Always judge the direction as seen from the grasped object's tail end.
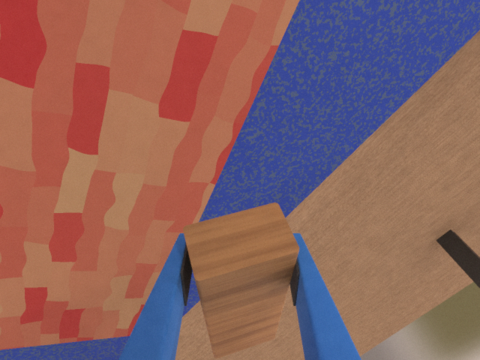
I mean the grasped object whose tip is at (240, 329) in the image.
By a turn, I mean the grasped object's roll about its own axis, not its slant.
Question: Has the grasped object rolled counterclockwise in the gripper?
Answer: yes
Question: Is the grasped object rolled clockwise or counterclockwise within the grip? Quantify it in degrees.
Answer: 17 degrees counterclockwise
